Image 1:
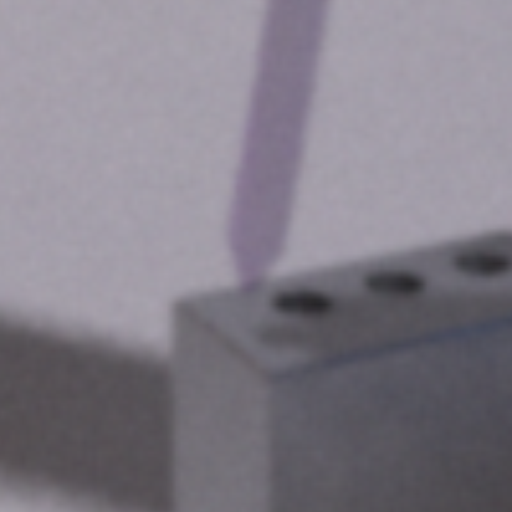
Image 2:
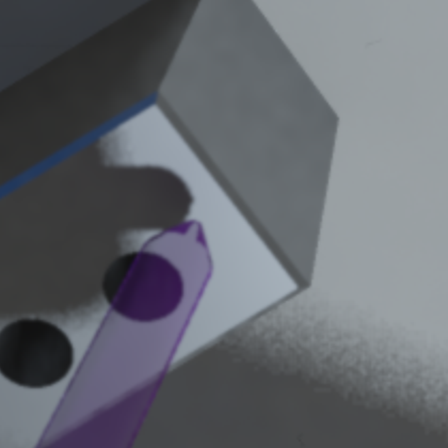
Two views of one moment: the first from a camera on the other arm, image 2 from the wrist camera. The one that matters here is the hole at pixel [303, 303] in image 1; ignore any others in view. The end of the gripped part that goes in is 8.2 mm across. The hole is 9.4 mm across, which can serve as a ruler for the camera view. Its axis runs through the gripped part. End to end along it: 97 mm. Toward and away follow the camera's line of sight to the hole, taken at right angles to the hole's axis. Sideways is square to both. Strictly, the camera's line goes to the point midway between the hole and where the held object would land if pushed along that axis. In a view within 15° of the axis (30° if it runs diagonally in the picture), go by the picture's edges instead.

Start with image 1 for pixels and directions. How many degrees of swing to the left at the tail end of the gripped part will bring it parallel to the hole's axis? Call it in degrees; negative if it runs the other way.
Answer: 10

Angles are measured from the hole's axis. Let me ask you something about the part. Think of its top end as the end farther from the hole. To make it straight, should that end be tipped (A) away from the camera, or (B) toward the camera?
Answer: B

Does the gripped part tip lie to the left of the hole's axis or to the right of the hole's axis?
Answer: left

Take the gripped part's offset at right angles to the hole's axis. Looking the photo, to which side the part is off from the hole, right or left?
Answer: Left

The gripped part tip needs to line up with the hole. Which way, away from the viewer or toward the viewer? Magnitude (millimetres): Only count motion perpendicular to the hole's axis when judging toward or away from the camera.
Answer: 9.6 mm away

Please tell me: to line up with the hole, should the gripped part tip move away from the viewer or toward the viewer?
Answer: away

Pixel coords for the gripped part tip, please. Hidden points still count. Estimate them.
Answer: (247, 291)

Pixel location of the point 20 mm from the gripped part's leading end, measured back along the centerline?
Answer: (272, 151)

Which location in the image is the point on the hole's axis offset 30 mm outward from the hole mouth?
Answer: (304, 106)

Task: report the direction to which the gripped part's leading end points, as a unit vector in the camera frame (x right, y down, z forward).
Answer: [-0.19, 0.95, 0.24]

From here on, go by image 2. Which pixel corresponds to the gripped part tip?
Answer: (194, 226)

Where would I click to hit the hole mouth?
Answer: (143, 286)

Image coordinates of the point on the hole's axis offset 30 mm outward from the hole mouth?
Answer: (101, 399)

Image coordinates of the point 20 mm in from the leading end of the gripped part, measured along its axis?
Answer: (143, 328)

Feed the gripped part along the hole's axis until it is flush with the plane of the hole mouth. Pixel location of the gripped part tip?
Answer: (200, 208)

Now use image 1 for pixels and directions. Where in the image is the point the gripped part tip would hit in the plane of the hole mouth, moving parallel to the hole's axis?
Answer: (247, 330)
